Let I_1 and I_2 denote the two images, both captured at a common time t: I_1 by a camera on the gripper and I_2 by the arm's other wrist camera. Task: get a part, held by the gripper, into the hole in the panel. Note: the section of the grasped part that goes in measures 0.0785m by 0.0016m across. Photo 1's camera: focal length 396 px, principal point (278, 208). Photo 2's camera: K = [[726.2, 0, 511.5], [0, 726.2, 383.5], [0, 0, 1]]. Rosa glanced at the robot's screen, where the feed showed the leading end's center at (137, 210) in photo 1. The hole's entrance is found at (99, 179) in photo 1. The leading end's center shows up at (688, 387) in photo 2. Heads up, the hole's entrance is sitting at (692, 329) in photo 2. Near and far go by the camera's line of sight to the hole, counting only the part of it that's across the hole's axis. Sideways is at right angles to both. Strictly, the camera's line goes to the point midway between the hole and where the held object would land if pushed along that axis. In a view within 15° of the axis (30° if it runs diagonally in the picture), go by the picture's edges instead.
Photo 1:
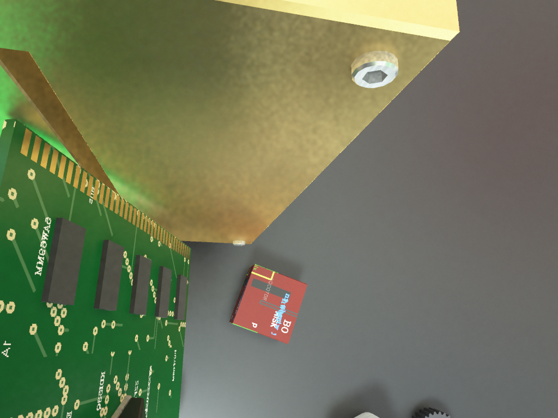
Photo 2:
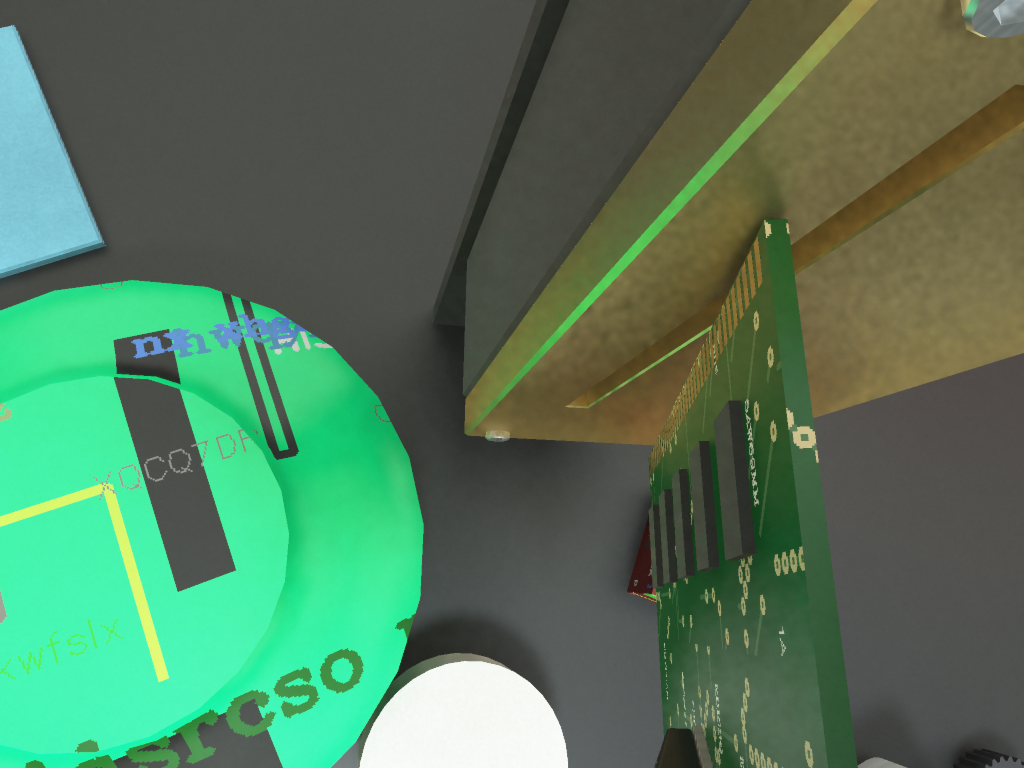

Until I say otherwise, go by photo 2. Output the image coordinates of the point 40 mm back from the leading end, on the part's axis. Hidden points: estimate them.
(715, 752)

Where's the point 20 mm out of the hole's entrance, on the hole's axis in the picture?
(701, 525)

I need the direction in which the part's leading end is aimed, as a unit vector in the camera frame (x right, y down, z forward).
[0.00, -0.95, 0.31]

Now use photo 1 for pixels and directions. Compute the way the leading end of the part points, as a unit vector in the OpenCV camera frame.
[0.00, -0.95, 0.31]

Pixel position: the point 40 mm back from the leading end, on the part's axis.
(113, 409)

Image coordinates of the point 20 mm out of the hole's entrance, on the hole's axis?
(85, 285)

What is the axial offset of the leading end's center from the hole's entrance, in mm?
2.8 mm

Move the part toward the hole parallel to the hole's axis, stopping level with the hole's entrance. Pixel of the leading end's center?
(138, 198)

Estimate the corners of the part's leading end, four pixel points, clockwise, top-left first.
(14, 125), (25, 124), (189, 247), (184, 247)

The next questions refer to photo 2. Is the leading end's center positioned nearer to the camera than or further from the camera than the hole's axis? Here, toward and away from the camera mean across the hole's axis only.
Further

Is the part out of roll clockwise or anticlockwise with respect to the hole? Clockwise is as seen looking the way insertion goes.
Anticlockwise

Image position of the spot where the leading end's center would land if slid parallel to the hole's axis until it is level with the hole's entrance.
(687, 364)

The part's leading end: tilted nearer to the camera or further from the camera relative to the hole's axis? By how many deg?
Further, 4°

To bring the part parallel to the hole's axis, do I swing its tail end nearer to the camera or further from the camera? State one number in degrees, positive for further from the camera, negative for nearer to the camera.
4

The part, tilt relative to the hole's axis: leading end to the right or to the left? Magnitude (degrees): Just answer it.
Left, 2°

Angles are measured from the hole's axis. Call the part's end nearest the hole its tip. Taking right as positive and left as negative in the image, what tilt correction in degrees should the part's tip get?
2°
